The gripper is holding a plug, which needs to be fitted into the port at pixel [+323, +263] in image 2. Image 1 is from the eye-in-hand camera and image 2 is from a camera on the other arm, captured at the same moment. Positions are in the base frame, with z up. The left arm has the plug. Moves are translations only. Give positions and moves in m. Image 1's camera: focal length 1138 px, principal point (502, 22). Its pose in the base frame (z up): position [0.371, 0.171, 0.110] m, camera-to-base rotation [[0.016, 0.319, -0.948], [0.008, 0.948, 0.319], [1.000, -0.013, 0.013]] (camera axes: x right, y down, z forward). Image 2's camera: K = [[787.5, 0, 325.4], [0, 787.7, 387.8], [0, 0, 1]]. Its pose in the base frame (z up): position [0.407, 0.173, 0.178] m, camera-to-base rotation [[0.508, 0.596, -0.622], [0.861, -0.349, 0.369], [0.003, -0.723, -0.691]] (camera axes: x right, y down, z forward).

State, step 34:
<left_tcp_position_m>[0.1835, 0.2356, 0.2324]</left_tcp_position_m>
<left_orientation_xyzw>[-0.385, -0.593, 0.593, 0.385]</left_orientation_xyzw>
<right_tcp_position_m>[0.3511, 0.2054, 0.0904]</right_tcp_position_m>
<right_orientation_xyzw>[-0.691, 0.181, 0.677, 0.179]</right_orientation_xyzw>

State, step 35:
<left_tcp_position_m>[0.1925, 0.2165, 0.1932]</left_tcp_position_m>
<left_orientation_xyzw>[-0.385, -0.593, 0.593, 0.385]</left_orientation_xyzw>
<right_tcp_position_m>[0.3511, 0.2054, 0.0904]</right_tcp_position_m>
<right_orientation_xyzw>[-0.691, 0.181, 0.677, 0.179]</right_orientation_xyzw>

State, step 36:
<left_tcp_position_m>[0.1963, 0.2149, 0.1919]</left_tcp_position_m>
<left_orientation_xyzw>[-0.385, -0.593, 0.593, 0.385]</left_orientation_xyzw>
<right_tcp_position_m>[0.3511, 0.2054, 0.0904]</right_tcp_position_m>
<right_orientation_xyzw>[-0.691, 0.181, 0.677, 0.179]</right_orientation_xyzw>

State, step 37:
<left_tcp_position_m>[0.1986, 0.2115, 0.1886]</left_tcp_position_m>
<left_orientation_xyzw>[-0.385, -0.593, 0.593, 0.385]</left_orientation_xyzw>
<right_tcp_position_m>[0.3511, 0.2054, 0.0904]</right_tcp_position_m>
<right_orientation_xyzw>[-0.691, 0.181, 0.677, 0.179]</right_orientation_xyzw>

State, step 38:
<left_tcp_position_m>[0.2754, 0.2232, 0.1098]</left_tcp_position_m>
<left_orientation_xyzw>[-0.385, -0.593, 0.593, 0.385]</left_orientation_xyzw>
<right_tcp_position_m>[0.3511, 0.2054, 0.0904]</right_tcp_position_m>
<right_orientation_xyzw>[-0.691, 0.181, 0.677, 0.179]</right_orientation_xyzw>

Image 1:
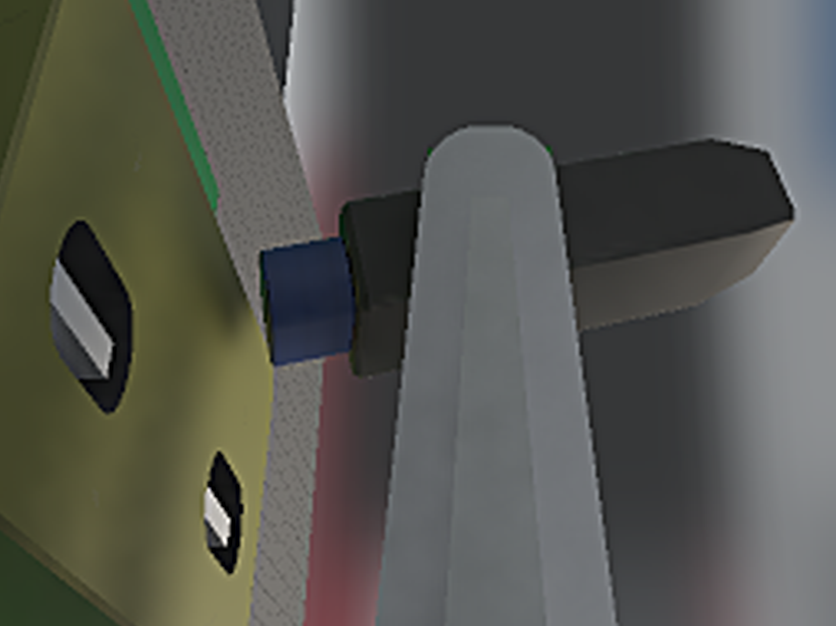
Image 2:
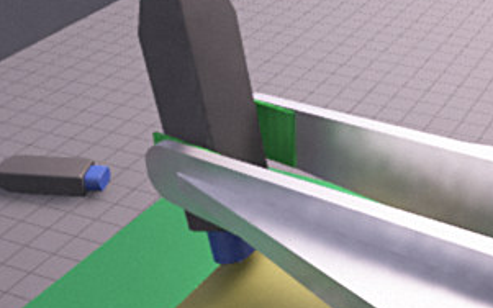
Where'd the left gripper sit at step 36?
[0.1963, 0.2149, 0.1919]
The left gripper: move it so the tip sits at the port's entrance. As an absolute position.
[0.2842, 0.2369, 0.1071]
